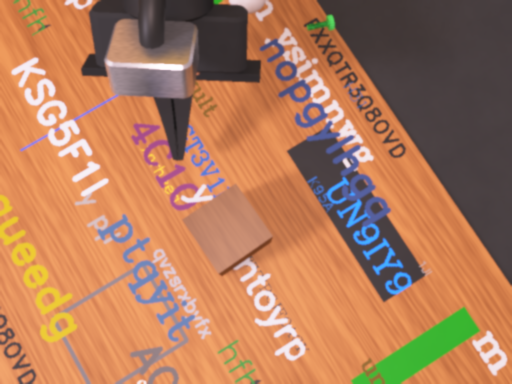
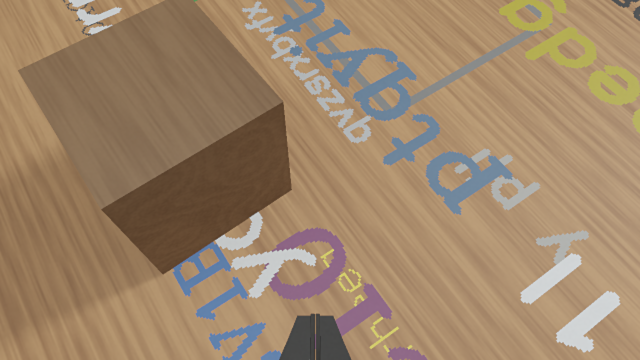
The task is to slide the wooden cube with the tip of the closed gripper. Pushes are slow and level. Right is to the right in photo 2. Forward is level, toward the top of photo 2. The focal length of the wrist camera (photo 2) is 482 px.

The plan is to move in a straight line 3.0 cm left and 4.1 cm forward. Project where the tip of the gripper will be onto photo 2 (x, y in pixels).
[198, 169]

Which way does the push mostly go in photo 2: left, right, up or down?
up

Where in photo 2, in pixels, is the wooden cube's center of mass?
[173, 138]

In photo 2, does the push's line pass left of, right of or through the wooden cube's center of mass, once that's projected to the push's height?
Through it

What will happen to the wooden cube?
It slides along with almost no turn.

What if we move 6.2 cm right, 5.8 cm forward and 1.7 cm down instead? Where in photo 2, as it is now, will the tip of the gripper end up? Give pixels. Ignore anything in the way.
[519, 149]

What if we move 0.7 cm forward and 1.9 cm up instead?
[315, 277]

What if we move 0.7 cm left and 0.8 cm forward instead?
[286, 297]
